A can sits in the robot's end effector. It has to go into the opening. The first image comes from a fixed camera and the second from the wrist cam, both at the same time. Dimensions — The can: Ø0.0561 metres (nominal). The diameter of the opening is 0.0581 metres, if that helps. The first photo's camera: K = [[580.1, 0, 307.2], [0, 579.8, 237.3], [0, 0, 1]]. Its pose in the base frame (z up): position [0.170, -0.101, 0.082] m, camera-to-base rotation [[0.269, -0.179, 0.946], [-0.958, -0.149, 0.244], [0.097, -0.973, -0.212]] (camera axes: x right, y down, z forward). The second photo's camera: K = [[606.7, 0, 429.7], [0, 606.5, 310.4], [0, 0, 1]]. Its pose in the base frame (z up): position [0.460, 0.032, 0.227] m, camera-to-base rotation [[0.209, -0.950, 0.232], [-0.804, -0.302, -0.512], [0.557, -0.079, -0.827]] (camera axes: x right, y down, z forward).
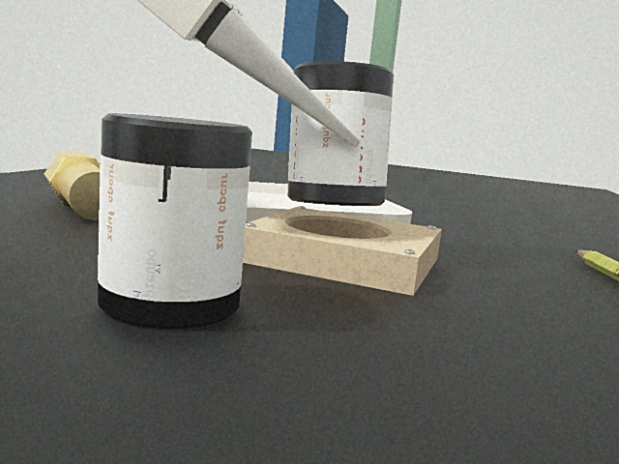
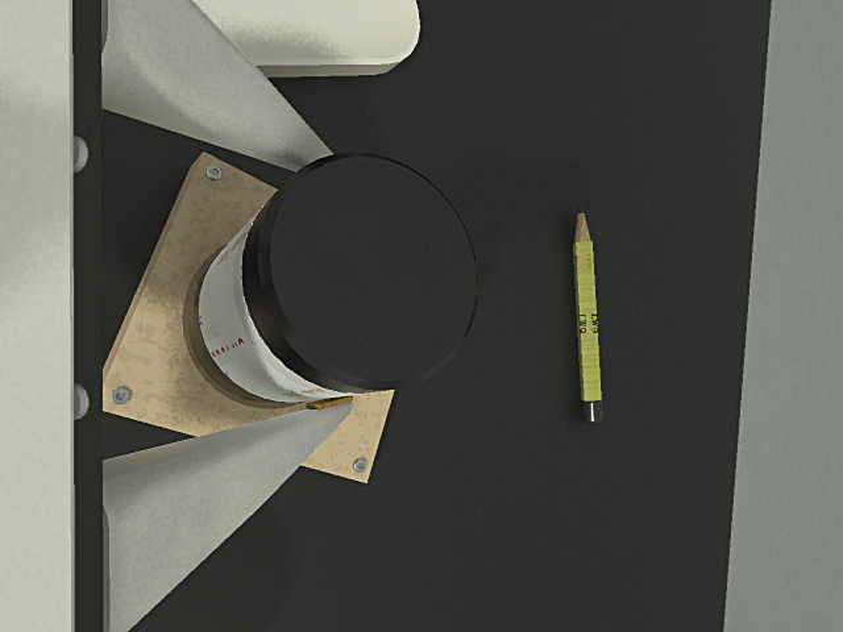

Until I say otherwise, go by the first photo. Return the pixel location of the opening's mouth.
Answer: (338, 226)

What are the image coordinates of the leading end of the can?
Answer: (335, 202)

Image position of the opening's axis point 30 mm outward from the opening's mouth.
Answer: (343, 174)

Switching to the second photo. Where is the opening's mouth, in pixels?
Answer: (275, 320)

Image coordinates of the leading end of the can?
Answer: (281, 317)

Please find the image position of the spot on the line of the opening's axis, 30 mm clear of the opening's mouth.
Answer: (308, 313)

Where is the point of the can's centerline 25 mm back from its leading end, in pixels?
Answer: (307, 304)

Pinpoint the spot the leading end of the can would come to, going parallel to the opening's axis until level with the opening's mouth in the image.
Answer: (267, 320)

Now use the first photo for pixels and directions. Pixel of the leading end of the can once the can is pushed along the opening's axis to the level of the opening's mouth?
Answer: (333, 225)

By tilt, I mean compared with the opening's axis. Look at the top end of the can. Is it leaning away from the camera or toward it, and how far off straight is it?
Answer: Away from the camera, 5 degrees

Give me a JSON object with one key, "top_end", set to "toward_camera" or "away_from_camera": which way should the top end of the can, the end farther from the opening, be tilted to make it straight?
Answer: {"top_end": "toward_camera"}

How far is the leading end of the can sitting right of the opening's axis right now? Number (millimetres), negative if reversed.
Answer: -3

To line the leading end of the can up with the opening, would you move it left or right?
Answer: right

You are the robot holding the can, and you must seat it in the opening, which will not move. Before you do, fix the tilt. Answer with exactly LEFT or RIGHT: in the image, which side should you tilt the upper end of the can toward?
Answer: RIGHT

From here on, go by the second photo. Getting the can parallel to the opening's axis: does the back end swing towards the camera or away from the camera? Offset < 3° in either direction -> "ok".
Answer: ok
